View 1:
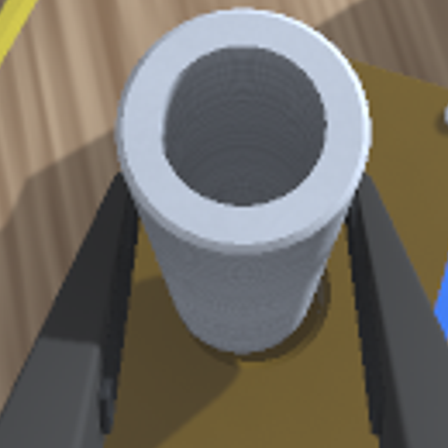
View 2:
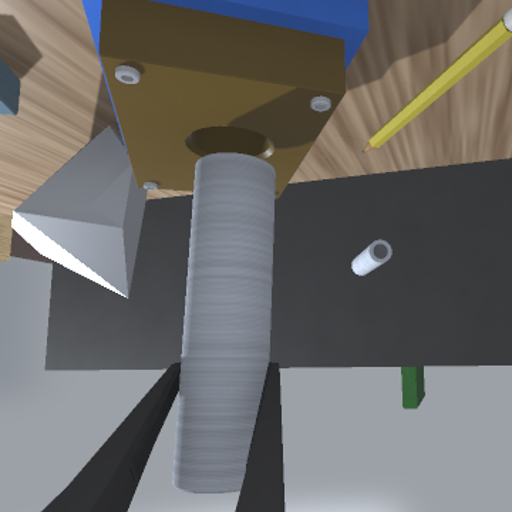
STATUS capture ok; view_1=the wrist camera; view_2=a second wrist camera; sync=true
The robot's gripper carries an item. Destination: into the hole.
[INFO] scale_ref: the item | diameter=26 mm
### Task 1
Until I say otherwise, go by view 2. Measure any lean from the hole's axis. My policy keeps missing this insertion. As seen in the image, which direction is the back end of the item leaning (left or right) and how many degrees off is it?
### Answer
Left, 2 degrees
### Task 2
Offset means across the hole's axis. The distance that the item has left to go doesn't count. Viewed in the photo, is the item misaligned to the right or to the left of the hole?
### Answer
Right
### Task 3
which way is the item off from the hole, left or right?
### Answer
right
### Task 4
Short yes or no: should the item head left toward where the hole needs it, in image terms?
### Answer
Yes
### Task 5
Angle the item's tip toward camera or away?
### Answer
toward
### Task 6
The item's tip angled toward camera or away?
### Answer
away
